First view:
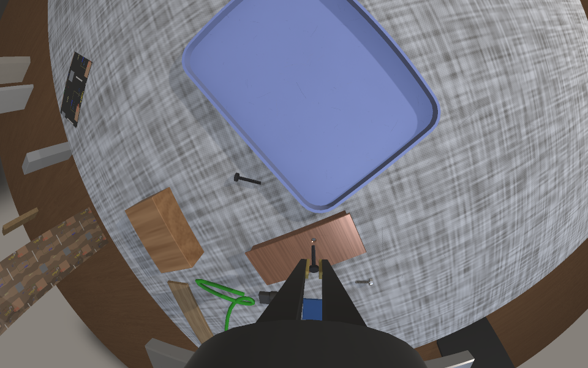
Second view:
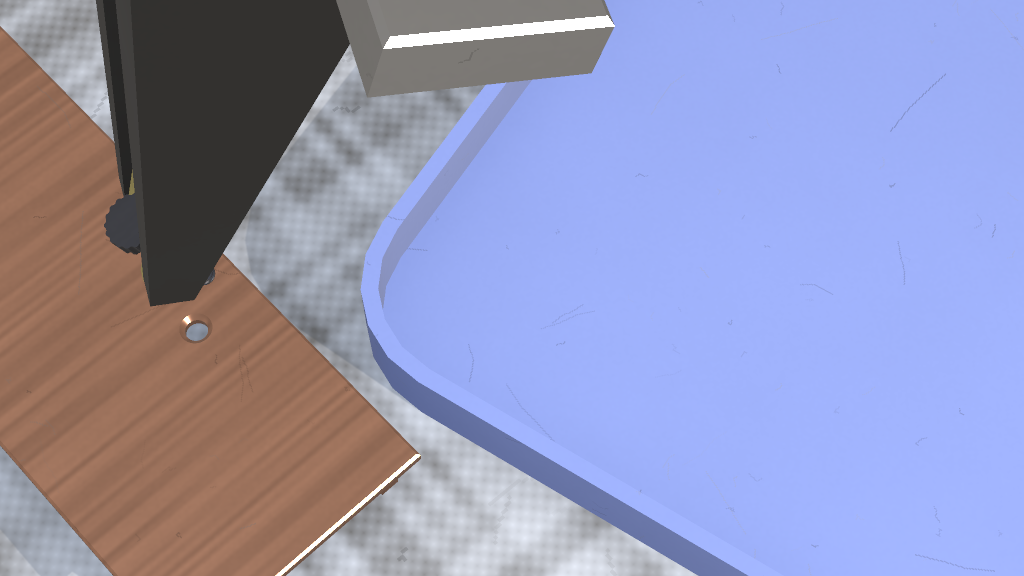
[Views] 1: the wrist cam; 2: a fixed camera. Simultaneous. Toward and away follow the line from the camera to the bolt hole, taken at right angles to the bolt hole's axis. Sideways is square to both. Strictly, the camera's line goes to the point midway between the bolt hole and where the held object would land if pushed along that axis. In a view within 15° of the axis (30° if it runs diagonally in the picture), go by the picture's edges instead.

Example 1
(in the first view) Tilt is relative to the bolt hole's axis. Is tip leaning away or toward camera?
toward
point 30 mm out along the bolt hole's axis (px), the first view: (312, 262)
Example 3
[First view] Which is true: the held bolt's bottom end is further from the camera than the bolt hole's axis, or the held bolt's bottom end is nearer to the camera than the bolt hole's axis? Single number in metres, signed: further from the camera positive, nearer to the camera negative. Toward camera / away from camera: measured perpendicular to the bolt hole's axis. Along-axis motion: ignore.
-0.0036
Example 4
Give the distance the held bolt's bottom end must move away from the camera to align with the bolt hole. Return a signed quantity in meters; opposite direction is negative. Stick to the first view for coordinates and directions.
0.0036
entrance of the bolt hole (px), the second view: (195, 328)
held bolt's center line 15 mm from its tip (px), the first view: (313, 262)
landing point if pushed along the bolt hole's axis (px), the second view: (221, 321)
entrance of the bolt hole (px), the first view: (313, 240)
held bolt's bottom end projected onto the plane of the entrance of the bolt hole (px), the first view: (313, 236)
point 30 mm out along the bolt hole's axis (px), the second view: (158, 226)
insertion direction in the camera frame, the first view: [0.10, -0.29, 0.95]
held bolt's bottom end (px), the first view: (313, 246)
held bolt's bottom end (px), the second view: (205, 275)
